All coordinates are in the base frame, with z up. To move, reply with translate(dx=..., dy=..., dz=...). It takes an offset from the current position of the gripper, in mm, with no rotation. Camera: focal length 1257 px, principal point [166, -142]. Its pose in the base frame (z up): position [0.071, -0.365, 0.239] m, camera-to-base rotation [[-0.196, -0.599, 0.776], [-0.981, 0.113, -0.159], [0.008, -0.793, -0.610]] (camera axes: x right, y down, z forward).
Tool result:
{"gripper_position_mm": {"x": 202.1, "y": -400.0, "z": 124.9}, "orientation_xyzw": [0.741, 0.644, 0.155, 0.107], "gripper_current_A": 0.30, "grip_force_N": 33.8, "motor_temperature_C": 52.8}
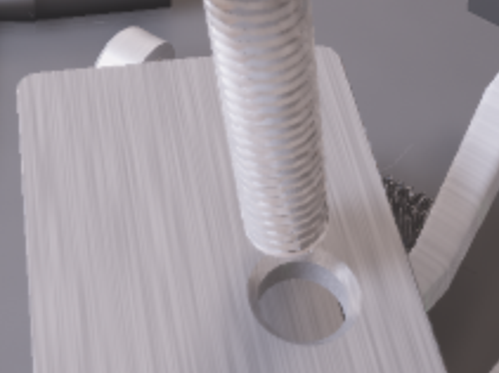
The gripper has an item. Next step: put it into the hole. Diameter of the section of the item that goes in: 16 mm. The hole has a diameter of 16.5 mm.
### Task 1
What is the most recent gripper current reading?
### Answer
0.30 A
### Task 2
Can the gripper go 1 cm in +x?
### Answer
translate(dx=10.0, dy=0.0, dz=0.0)
